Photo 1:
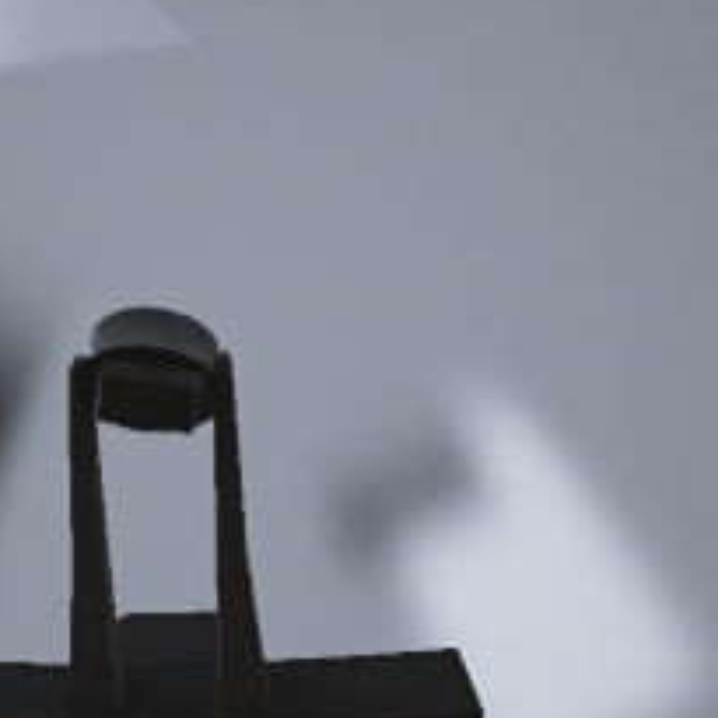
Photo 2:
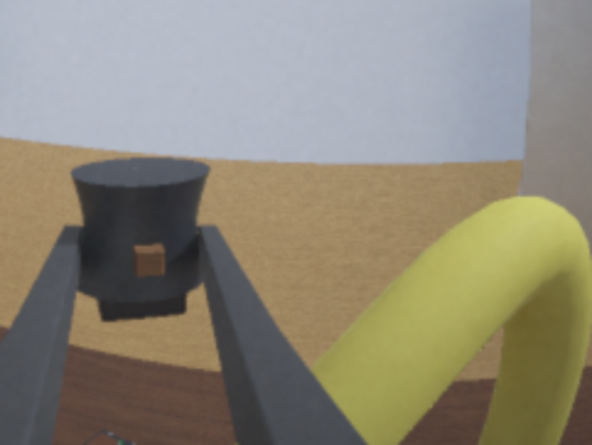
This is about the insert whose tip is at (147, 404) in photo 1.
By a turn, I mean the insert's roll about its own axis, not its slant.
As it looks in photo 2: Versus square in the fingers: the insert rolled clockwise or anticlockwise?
Anticlockwise
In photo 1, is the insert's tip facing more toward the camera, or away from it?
Toward
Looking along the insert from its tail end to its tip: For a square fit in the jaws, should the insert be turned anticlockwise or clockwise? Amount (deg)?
10° clockwise
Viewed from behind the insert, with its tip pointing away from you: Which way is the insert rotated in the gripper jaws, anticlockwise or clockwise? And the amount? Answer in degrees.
10° anticlockwise
